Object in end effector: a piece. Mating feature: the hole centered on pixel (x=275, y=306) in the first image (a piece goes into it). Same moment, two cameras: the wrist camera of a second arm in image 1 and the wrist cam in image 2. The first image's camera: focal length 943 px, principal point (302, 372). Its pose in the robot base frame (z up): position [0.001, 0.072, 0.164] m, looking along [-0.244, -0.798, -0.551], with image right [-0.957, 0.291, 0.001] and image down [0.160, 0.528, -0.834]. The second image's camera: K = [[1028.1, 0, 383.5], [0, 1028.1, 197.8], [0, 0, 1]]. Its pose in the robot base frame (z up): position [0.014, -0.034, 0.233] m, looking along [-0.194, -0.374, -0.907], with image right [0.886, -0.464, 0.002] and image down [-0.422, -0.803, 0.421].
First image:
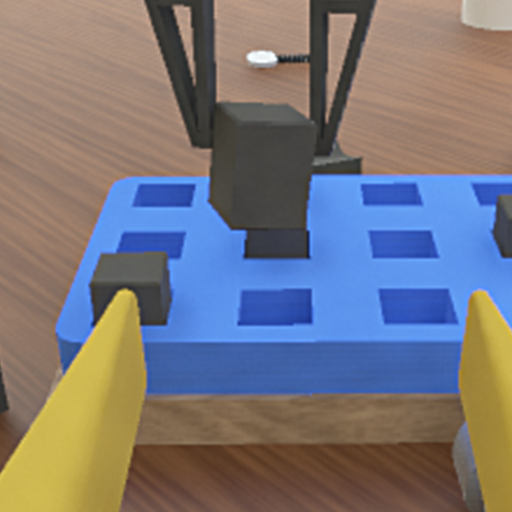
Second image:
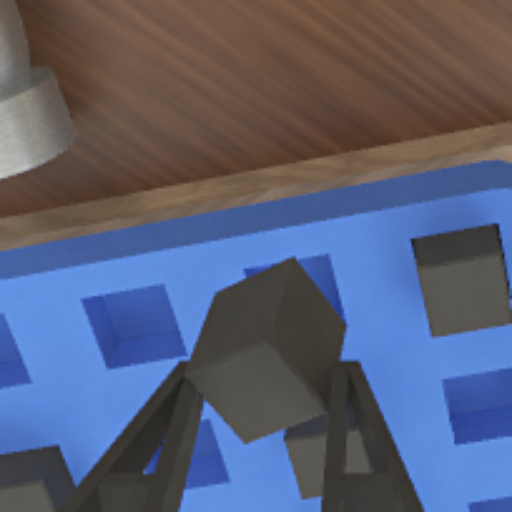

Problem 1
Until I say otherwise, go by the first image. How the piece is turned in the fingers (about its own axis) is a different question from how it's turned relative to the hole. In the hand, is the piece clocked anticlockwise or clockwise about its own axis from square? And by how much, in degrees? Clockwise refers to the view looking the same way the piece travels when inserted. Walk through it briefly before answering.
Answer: Across its leading end, its midline runs from (220, 217) to (289, 216)
Square in the fingers, that would run from (220, 211) to (290, 223)
So it's rolled about 31° anticlockwise
=> Anticlockwise, 31°
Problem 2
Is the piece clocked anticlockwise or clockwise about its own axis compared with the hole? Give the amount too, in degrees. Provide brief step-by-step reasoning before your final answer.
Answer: Across its leading end, its midline runs from (220, 217) to (289, 216)
Matched to the hole, that would run from (219, 213) to (291, 220)
So it's rolled about 20° anticlockwise
=> Anticlockwise, 20°
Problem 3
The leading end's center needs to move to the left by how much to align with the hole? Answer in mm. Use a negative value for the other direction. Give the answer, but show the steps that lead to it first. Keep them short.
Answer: Leading end at (255, 217), hole at (275, 306)
Gap along the axis ≈ 30.8 mm
Pushed straight in, it lands at (258, 341)
Its miss has a component of 17.7 px to the left
Scale that way ≈ 4.24 px/mm
Offset = 17.7 / 4.24 = 4.2 mm
=> -4.2
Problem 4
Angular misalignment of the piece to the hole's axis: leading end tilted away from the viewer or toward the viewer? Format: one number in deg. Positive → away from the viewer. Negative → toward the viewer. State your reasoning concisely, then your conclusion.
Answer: If it were straight, the piece would be seen about 66° from end-on
It's seen about 71° from end-on
Its rear end leans 71 - 66 = 5° away from the viewer, so its leading end points toward the viewer
=> -5
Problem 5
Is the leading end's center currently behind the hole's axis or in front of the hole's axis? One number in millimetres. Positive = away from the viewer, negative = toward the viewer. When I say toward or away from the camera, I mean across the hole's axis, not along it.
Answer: -16.0
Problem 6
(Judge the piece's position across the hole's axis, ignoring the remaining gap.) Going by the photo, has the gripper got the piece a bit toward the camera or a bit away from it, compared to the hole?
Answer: A bit toward the camera, 16.0 mm.
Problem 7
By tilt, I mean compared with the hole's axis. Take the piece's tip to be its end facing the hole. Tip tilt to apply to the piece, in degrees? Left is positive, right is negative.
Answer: -7°
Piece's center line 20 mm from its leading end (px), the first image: (264, 122)
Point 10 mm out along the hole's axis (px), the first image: (275, 269)
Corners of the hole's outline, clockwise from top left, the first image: (240, 289), (311, 289), (313, 325), (237, 325)
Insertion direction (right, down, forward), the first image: [0.00, 0.83, 0.55]
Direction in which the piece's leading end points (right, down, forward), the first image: [-0.12, 0.88, 0.46]
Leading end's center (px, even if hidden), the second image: (281, 307)
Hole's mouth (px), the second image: (296, 298)
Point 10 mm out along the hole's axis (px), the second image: (292, 324)
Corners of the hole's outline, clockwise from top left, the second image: (243, 269), (328, 253), (347, 327), (264, 342)
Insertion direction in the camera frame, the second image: [0.00, -0.42, 0.91]
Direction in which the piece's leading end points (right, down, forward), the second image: [0.09, -0.52, 0.85]
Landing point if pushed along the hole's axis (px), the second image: (295, 226)
